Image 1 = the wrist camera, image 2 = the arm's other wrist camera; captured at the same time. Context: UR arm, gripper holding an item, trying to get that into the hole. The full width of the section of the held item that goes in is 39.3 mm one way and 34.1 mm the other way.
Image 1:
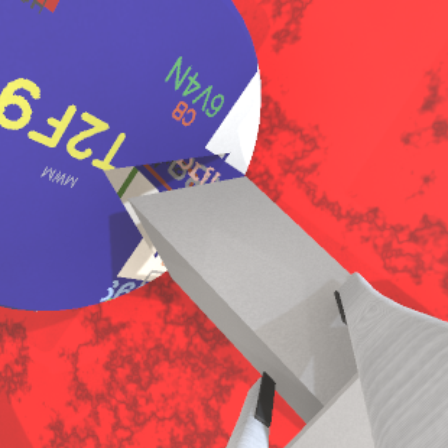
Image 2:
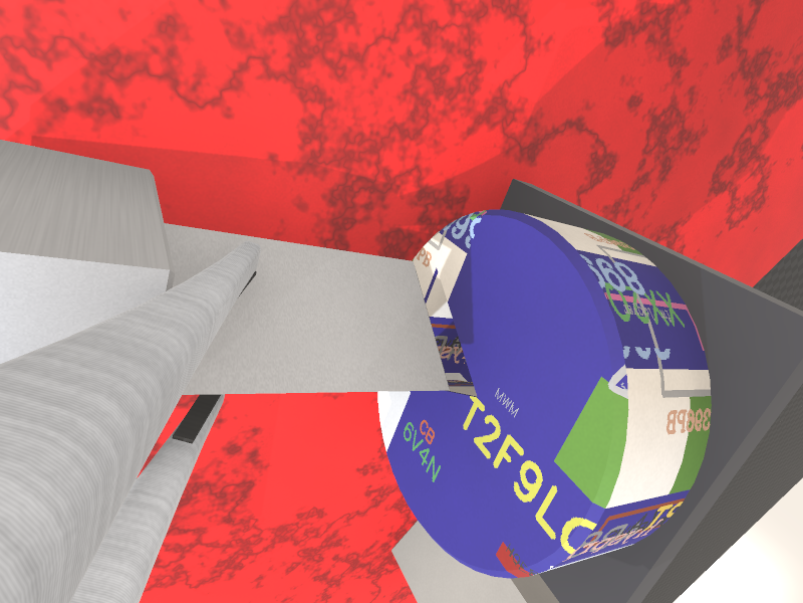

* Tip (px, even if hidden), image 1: (182, 218)
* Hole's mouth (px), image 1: (167, 197)
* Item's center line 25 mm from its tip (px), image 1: (239, 276)
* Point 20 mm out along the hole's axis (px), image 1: (211, 242)
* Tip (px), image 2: (411, 340)
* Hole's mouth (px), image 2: (432, 346)
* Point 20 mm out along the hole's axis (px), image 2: (373, 344)
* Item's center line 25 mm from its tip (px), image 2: (331, 336)
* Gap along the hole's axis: 7.4 mm
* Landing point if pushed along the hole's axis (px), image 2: (432, 341)
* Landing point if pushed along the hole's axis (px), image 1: (166, 201)
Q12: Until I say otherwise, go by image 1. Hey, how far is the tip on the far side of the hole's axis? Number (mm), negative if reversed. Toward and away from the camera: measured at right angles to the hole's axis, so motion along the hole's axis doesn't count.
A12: 1.2
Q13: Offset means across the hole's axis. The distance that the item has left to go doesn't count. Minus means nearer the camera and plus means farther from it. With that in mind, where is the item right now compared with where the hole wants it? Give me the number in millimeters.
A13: +1.2 mm
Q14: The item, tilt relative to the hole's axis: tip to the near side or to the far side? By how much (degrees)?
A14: 0.0°
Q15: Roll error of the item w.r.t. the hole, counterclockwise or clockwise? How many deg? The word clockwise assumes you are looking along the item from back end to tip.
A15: Clockwise, 0.4°
